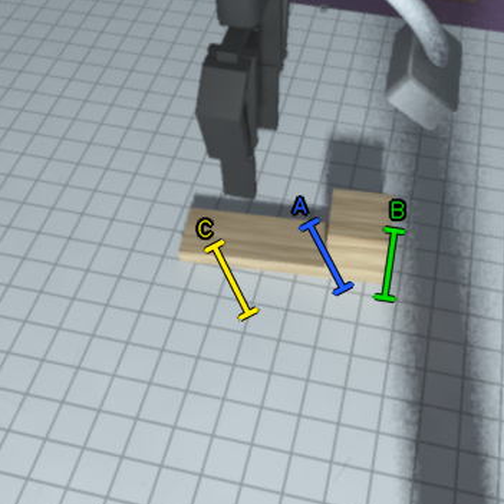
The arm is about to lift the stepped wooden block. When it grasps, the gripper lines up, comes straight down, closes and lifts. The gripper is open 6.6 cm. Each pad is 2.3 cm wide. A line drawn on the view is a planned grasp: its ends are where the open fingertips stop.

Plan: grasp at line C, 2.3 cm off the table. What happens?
The fingers miss it, and close on air.
